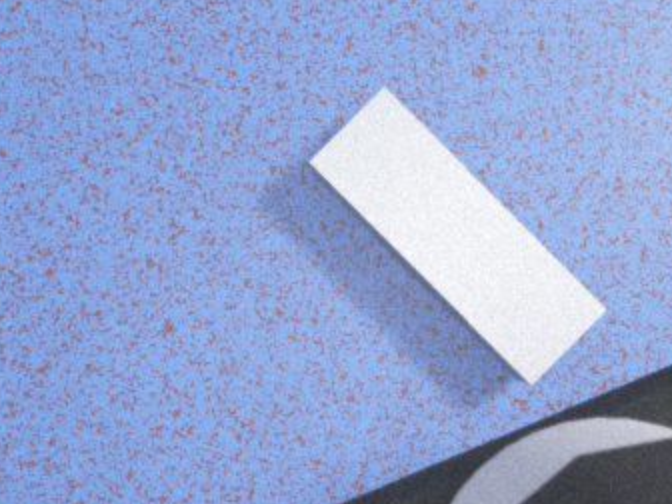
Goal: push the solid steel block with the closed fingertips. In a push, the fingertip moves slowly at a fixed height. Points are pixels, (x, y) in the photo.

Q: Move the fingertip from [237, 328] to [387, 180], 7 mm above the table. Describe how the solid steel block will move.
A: It slides, and turns clockwise by about 30° (seen from above).
